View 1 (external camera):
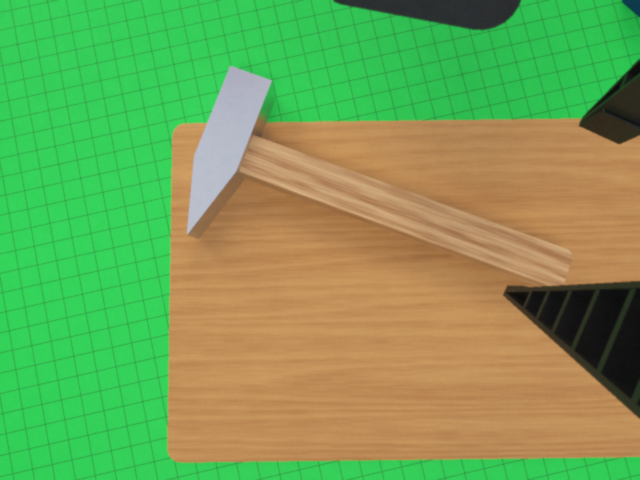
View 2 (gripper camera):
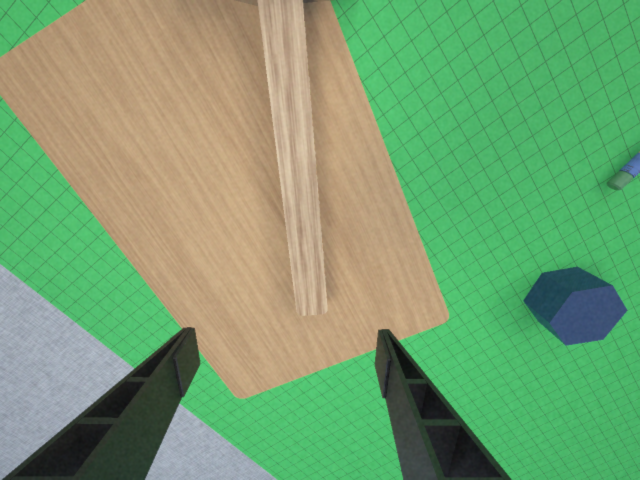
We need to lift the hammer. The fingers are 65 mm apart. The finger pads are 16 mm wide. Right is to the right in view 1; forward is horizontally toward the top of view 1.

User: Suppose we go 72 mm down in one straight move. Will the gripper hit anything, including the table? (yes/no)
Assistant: no
